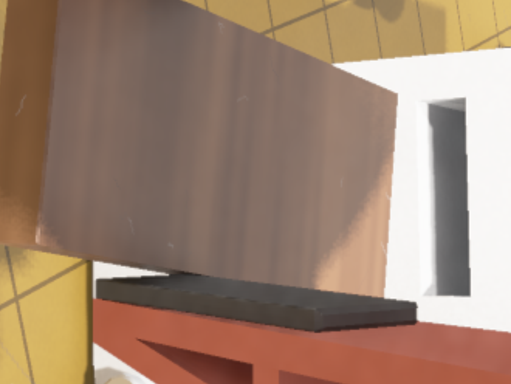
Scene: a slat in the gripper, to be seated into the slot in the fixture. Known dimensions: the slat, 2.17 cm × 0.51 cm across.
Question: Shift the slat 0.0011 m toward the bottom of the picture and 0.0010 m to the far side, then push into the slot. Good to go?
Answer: No. That move goes the wrong way. Tilt the slat's back end 5 degrees toward the bottom of the picture, pivoting on its tip. Twist it 3 degrees counterclockwise, as seen from its back end. Shift the slat 0.0011 m toward the top of the picture and 0.0010 m to the far side. Then slide it straight in.

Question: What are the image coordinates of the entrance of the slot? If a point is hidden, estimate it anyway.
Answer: [443, 197]

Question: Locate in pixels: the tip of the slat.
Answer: [367, 199]

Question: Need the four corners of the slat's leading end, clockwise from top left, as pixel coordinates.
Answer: [351, 94], [399, 93], [384, 307], [336, 304]

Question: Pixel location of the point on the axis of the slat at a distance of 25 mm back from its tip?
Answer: [248, 163]

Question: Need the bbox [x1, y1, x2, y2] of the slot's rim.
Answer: [416, 97, 471, 297]

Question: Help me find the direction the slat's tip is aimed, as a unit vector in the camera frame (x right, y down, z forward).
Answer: [0.66, 0.16, 0.73]

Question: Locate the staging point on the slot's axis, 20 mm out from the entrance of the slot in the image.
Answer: [366, 188]

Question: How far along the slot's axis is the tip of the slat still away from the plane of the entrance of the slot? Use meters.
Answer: 0.0215 m

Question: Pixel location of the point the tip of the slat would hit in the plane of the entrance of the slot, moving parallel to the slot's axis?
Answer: [450, 207]

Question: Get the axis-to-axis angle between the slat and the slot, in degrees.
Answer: 5 degrees
